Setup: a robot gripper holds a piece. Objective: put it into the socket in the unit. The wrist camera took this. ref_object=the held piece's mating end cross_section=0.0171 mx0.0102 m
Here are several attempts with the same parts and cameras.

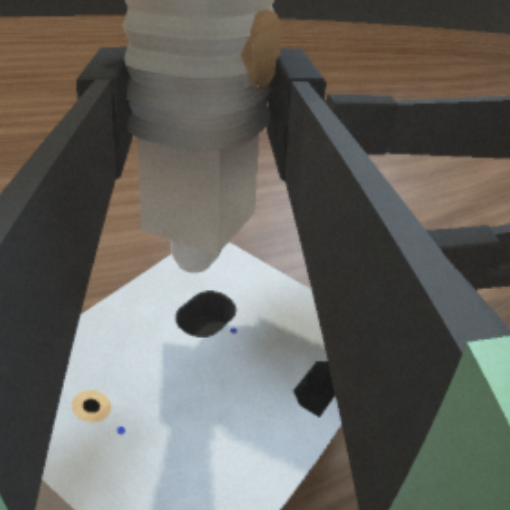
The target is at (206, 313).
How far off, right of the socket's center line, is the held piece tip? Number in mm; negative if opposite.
-5.0
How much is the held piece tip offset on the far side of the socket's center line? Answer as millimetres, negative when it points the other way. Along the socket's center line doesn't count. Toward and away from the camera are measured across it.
-8.2
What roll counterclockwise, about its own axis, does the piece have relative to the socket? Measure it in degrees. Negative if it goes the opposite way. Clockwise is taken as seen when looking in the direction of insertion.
8.6
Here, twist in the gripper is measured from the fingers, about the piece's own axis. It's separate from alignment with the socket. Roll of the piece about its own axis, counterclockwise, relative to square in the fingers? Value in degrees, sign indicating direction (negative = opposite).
-28.4

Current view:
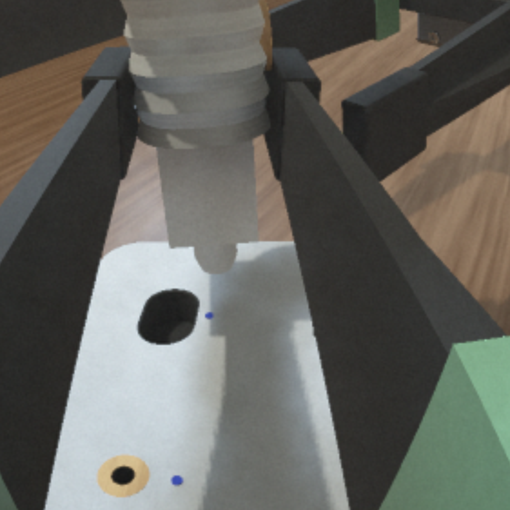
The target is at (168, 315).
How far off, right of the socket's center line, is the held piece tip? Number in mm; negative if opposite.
13.0
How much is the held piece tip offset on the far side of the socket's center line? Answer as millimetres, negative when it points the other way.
9.2
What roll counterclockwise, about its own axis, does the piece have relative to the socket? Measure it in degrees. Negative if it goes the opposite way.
7.4
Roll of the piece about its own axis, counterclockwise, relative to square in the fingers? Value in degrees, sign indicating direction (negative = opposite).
0.0
